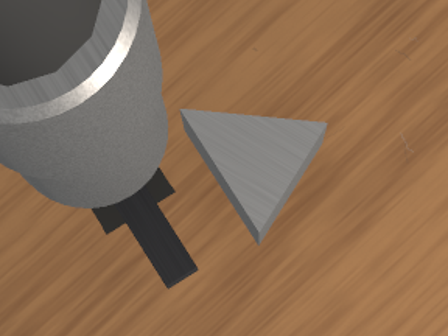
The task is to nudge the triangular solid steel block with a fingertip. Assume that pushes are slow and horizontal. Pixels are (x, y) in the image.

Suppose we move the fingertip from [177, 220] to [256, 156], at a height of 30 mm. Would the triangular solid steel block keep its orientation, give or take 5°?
Yes
